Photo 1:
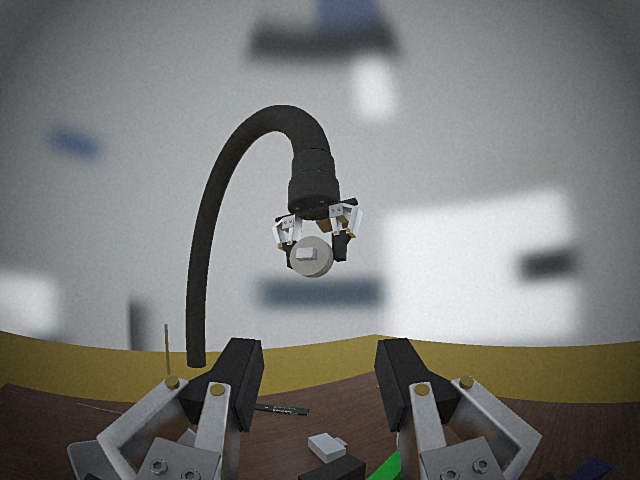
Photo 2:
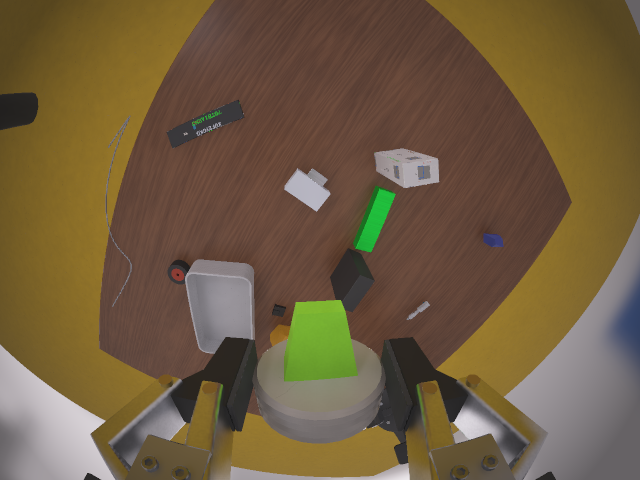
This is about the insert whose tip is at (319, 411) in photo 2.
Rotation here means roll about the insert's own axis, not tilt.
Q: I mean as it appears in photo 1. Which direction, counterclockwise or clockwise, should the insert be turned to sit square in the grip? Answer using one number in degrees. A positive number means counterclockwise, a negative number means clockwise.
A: 6
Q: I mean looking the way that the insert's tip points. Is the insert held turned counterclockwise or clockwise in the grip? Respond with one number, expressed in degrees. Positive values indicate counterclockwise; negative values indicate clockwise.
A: 6
